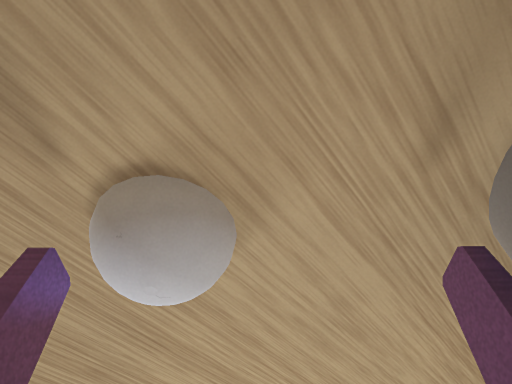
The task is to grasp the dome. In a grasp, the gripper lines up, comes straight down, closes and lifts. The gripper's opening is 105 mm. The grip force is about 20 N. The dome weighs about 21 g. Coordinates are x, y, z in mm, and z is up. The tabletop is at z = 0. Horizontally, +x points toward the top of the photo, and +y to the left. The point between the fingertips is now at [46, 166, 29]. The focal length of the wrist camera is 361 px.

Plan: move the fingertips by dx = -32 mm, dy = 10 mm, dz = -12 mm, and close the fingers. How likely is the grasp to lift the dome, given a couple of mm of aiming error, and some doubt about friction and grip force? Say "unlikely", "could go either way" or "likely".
unlikely
